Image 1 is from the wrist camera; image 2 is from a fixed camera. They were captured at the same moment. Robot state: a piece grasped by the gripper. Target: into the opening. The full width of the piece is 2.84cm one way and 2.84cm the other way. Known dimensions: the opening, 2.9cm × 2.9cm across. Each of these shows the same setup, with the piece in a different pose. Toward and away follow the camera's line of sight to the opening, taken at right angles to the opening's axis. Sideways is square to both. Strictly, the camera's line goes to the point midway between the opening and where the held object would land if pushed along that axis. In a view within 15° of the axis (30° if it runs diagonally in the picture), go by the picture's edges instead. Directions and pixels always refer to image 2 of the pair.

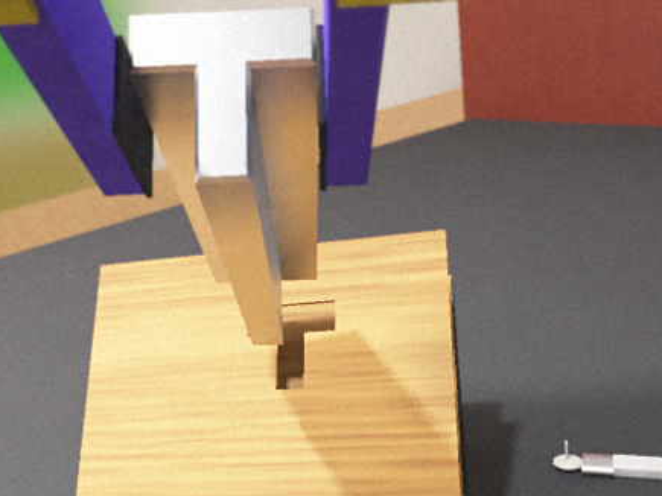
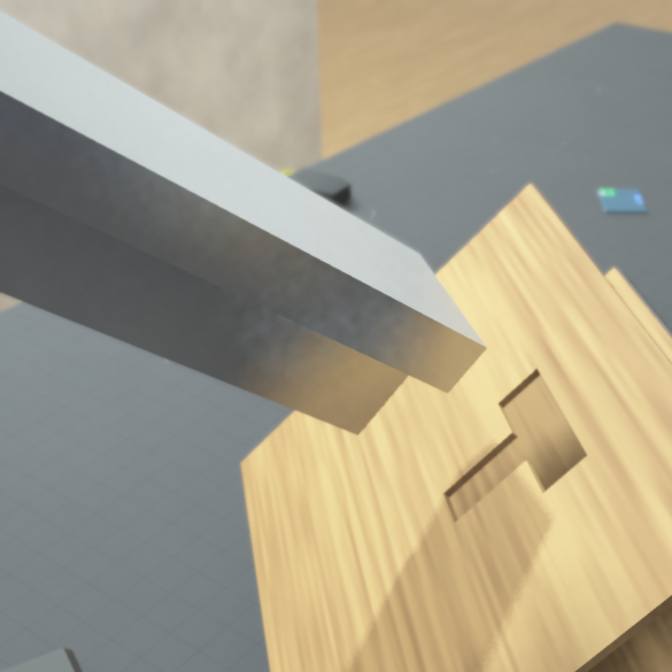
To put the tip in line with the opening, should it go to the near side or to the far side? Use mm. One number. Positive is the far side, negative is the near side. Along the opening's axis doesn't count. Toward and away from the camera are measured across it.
2

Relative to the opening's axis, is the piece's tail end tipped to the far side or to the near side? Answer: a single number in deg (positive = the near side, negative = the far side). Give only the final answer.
10
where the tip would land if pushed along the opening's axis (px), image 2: (517, 452)
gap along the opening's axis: 32 mm

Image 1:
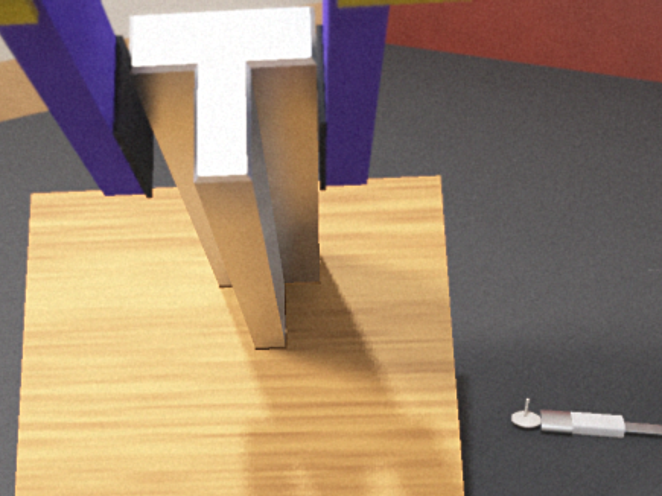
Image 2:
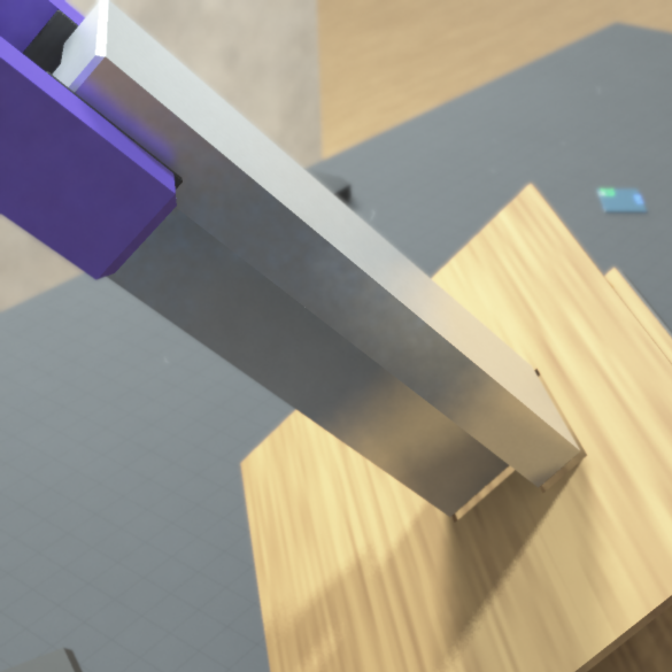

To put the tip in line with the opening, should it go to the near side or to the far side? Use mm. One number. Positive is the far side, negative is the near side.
0

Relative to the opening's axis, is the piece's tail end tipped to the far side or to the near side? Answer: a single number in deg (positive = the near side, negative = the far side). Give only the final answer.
0
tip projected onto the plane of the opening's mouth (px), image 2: (503, 459)
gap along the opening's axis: 1 mm
